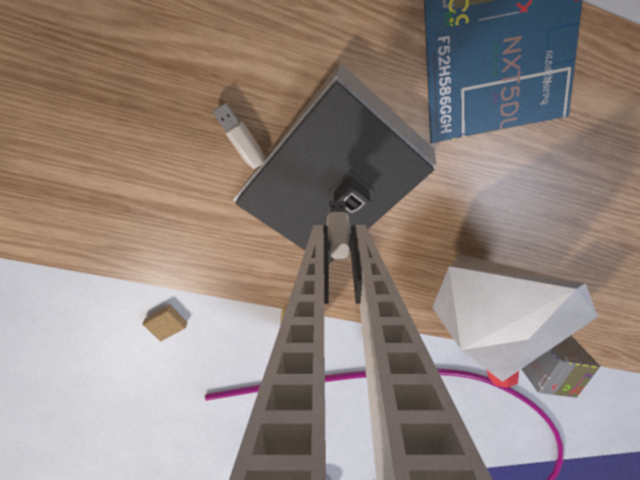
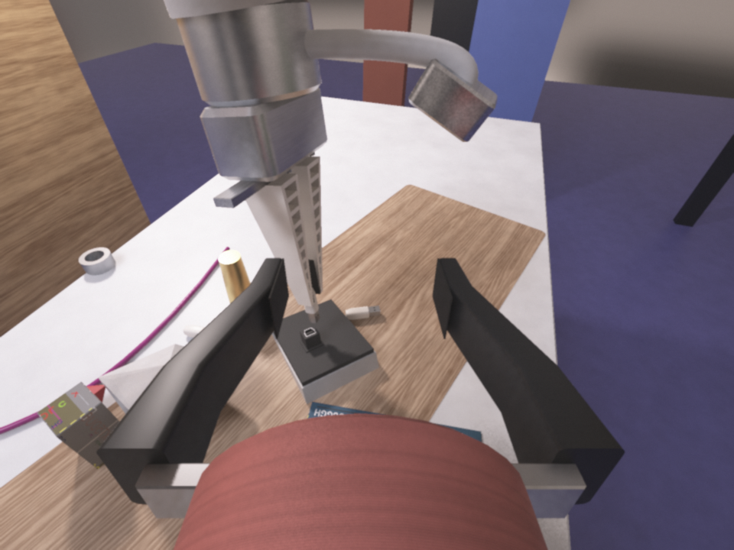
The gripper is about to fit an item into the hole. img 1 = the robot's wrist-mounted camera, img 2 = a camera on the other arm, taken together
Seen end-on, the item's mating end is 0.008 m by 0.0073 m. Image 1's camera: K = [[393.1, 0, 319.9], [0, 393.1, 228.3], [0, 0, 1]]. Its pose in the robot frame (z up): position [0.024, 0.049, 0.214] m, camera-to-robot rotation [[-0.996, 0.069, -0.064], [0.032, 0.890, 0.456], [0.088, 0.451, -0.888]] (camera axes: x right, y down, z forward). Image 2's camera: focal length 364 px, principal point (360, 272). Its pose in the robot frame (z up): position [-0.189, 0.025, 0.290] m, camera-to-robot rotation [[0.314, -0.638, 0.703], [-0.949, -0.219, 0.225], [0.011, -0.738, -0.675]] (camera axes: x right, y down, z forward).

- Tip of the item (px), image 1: (336, 207)
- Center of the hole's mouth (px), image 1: (352, 203)
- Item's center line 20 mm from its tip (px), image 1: (338, 230)
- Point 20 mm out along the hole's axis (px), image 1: (354, 225)
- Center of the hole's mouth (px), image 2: (309, 331)
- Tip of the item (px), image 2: (314, 320)
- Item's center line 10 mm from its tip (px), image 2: (312, 311)
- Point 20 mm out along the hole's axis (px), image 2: (305, 315)
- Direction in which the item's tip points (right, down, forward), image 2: [0.10, 0.82, 0.57]
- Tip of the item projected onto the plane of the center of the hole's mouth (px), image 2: (315, 326)
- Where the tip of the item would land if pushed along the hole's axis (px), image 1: (336, 199)
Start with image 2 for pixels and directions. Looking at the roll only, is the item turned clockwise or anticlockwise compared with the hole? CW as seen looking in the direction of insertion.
Anticlockwise
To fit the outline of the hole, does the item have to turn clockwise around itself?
Yes
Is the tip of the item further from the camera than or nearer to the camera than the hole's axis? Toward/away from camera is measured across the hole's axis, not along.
Further
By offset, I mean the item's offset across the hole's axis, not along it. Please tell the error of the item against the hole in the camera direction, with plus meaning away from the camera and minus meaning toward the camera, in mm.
+5.5 mm
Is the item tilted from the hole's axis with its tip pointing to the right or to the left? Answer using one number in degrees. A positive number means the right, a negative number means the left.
1.7
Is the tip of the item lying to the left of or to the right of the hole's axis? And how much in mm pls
6.6 mm right
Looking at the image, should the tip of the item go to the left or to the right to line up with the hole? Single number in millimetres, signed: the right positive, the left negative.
-6.6
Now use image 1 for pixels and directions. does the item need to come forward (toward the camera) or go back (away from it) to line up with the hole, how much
back, 3.1 mm
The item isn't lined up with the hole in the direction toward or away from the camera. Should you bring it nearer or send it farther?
Farther
